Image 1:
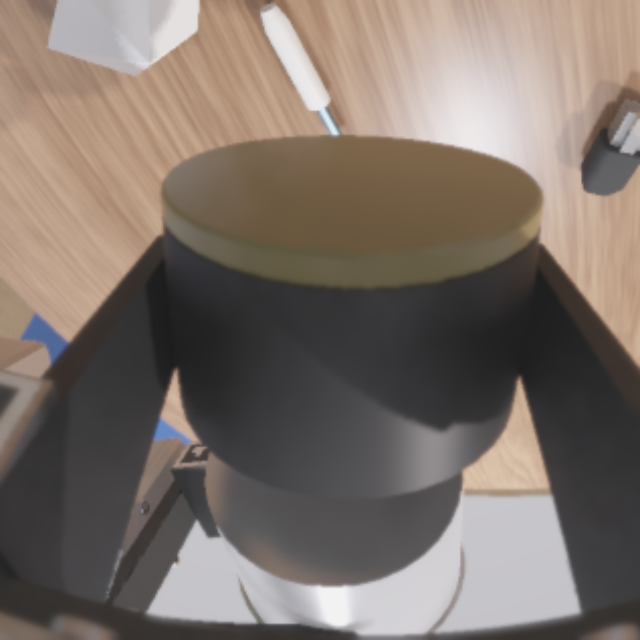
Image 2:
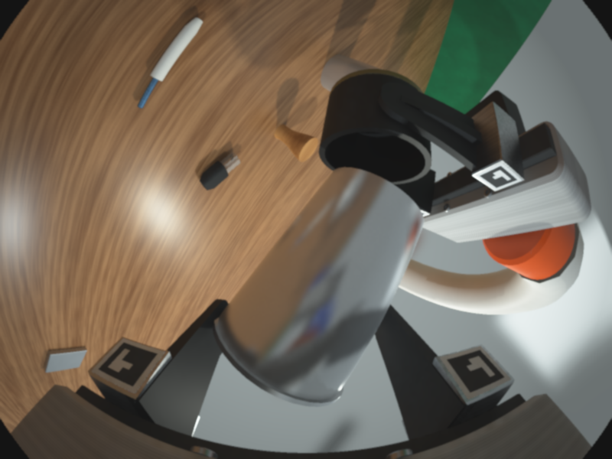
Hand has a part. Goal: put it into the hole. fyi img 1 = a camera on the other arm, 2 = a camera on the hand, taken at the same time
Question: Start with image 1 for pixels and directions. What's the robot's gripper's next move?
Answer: Tilt the part's rear end 4° left and 22° towards the camera, pivoting on its leading end. Shift the part 2.0 mm right and 1.5 mm away from the camera. Then push it straight in.
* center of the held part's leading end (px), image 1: [332, 471]
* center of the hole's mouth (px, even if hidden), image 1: [347, 381]
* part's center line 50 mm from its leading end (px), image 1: [346, 543]
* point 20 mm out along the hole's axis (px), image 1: [344, 466]
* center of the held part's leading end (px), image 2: [375, 202]
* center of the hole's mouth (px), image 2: [374, 161]
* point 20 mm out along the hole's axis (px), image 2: [370, 202]
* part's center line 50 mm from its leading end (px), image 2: [312, 306]
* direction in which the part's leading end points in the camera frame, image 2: [0.54, -0.84, 0.11]
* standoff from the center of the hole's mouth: 19.8 mm
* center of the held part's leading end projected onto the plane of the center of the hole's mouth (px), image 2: [379, 160]
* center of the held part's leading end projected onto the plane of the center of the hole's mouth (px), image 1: [334, 386]
